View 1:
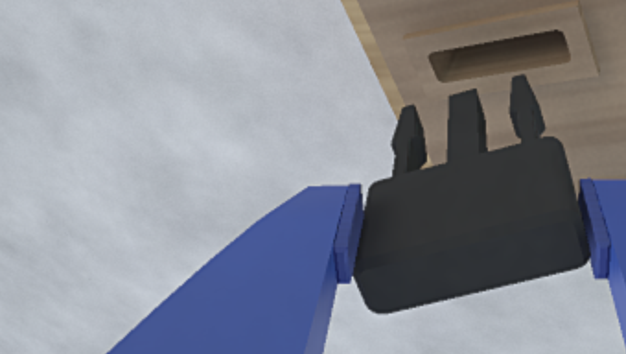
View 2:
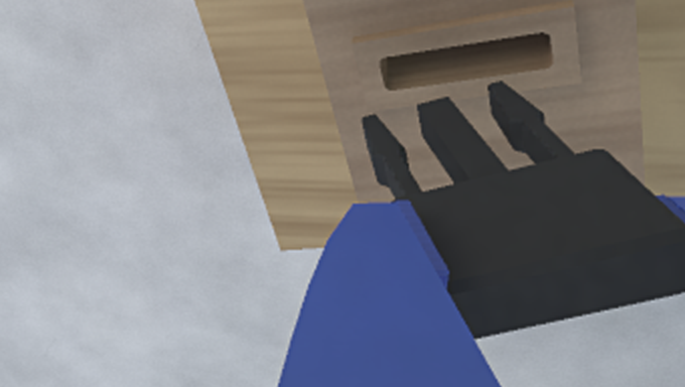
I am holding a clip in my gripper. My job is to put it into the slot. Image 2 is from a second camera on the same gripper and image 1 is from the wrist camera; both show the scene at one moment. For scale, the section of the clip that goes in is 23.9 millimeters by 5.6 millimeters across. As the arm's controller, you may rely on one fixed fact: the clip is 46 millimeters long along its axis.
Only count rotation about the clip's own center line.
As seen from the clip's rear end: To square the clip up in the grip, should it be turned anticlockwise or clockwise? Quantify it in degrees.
Clockwise, 15°
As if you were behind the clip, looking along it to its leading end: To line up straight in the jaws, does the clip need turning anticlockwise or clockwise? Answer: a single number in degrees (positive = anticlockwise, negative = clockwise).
-15
